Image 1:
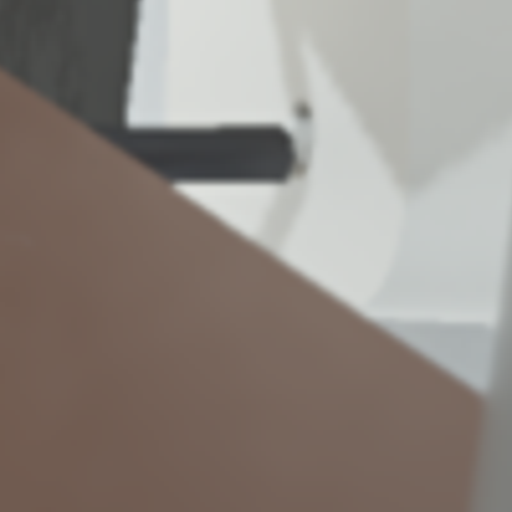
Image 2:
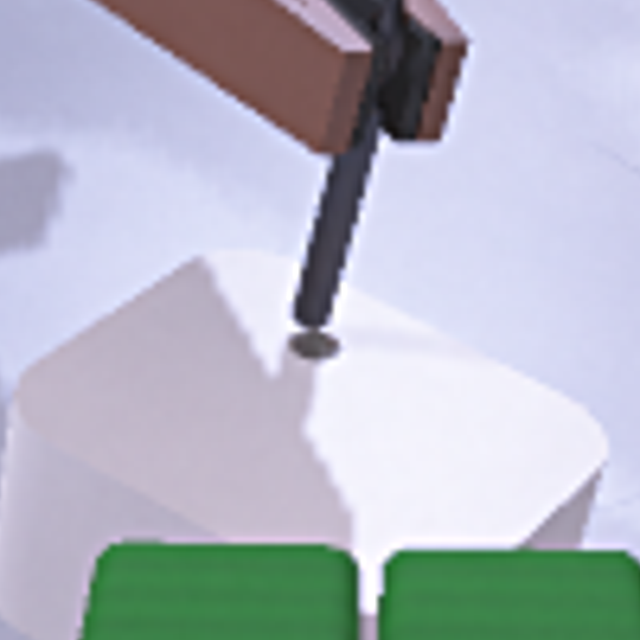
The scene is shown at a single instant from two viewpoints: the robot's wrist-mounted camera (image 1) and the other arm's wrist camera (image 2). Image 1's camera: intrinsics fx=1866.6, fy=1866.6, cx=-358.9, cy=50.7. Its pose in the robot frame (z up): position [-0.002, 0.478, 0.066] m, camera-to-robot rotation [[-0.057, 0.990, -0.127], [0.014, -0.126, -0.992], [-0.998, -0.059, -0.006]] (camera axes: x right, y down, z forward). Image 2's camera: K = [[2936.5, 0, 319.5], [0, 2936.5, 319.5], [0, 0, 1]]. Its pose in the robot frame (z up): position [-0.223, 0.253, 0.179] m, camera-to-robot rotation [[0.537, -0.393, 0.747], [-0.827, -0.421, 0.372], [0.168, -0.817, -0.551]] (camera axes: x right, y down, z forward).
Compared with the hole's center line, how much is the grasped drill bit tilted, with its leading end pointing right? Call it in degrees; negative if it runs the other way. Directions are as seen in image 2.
-3
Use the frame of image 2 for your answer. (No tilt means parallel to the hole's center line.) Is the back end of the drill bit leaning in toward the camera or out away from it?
away
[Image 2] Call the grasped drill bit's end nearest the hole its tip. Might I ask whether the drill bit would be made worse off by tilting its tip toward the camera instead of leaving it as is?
Yes
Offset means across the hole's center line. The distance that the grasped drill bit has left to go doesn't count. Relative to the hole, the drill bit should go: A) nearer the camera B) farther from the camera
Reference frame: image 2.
A
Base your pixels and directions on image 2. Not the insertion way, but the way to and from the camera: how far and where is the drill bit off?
1.9 mm too far from the camera
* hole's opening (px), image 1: [299, 138]
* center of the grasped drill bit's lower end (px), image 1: [287, 154]
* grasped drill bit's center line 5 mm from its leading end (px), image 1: [209, 154]
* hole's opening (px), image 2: [314, 344]
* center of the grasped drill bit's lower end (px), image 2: [308, 320]
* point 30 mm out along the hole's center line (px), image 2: [370, 74]
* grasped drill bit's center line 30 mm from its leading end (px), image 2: [382, 47]
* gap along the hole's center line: 1.4 mm
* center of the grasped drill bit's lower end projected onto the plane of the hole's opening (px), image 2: [306, 332]
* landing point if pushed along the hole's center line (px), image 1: [308, 155]
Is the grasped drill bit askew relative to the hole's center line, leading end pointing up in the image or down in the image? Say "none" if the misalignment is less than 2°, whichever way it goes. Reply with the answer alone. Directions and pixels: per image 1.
up
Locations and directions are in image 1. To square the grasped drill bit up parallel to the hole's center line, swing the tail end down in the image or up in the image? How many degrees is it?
up, 4°
